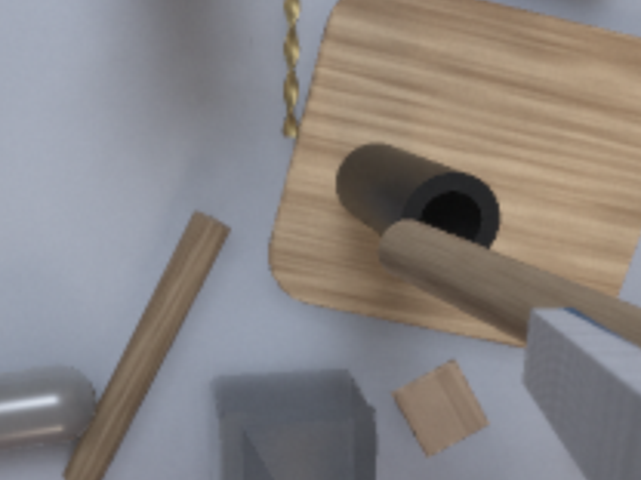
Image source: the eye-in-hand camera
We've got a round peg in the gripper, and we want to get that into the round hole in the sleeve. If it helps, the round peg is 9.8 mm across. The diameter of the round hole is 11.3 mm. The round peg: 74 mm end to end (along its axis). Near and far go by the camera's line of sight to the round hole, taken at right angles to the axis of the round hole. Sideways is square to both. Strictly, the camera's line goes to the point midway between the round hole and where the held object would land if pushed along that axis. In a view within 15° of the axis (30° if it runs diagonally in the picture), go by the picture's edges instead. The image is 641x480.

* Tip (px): (404, 248)
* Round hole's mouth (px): (450, 222)
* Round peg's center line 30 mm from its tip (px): (513, 297)
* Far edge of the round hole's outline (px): (475, 237)
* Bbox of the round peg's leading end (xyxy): [378, 219, 430, 276]
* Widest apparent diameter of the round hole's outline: 65 px
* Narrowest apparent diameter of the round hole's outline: 59 px
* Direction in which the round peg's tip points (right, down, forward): [-0.23, -0.27, 0.93]
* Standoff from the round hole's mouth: 11.0 mm
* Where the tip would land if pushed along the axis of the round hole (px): (385, 235)
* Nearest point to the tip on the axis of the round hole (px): (473, 234)
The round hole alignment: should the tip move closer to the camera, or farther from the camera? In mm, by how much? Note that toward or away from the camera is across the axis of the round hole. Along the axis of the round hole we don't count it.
Farther, 8.8 mm
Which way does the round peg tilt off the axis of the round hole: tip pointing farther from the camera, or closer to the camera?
Closer
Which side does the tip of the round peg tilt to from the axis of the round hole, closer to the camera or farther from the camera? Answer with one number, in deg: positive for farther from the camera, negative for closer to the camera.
-10
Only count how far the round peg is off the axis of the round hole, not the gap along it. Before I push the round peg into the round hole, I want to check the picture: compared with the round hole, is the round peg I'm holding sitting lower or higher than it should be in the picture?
lower
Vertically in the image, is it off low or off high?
Low
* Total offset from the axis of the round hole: 11.7 mm
